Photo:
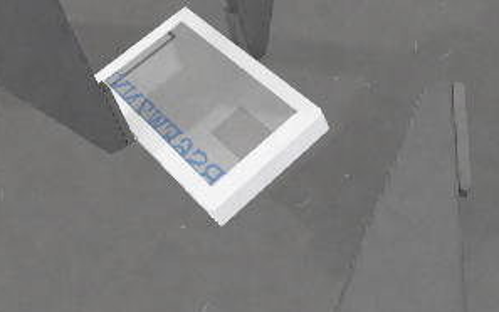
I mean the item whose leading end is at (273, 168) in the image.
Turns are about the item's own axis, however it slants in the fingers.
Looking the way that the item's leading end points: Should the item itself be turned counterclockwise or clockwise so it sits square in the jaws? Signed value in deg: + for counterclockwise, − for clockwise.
9.0
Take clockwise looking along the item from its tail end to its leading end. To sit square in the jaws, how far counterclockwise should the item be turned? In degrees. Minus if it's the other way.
9.0
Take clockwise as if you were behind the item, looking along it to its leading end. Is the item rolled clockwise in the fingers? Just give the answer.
yes
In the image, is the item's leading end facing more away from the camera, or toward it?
toward
